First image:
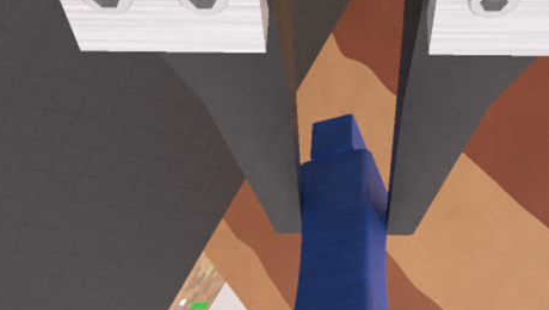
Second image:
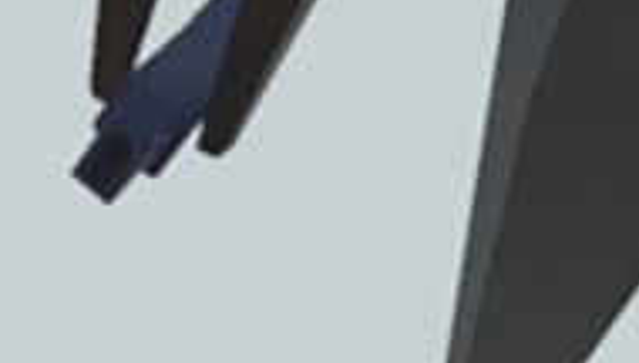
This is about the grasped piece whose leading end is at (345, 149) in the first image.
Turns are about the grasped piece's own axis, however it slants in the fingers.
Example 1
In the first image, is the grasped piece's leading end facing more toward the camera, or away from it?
Away
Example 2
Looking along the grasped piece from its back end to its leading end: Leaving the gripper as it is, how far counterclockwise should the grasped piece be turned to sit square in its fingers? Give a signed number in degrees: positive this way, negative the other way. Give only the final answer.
-19
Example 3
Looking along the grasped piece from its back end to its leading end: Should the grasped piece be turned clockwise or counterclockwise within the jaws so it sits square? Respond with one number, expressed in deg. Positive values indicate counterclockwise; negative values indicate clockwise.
-19
